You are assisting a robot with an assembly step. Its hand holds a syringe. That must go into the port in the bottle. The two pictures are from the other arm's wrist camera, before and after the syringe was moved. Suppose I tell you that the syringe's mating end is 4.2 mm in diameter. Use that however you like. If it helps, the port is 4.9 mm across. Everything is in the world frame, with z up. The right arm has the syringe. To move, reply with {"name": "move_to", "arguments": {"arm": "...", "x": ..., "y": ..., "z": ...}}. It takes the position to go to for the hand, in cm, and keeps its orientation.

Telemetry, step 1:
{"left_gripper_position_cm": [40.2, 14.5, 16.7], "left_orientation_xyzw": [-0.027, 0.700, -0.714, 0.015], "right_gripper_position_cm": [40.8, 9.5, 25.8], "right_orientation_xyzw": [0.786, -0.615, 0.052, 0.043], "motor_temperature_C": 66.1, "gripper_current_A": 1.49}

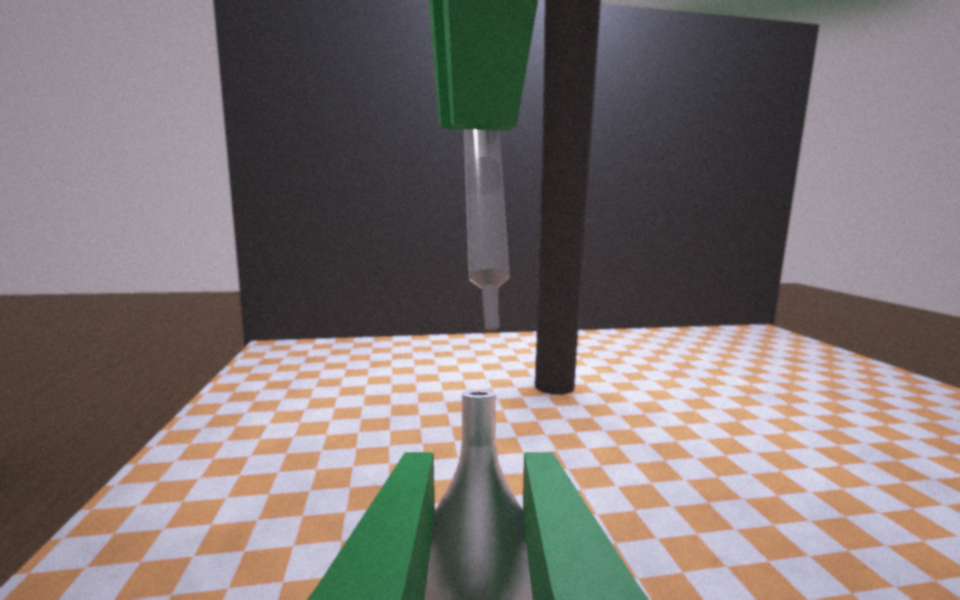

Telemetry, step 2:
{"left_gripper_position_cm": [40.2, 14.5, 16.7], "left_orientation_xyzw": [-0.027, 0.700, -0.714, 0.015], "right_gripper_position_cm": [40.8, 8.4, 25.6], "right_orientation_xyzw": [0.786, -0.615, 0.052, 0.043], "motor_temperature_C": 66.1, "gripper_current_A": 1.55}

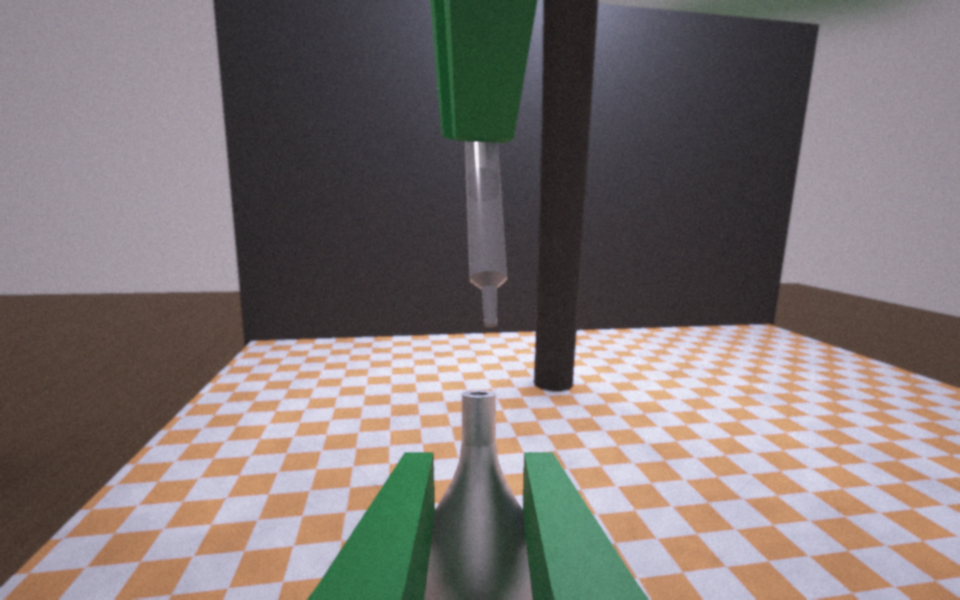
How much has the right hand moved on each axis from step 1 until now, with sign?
[0.0, -1.1, -0.2]
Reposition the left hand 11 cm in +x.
{"name": "move_to", "arguments": {"arm": "left", "x": 51.2, "y": 14.5, "z": 16.7}}
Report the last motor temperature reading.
66.1 C
